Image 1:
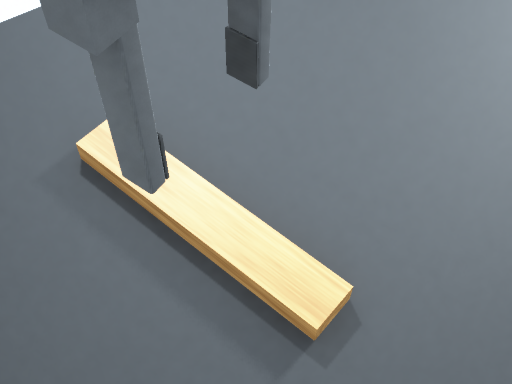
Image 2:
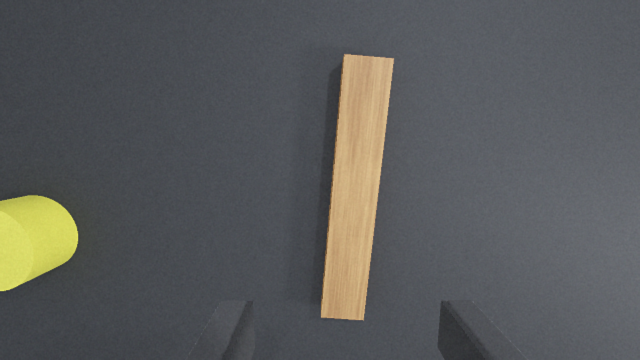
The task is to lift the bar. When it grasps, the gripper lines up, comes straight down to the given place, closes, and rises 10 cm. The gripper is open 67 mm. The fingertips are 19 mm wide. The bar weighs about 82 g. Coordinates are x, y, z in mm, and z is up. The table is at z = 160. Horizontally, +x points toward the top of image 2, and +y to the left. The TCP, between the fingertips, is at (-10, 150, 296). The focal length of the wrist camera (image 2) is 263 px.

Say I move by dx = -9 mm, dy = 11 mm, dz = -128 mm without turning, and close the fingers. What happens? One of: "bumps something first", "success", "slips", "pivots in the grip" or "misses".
bumps something first

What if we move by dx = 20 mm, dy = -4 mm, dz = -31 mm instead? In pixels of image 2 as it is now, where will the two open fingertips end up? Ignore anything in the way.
(277, 238) and (421, 238)

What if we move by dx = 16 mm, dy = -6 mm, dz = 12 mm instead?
(263, 303) and (480, 303)
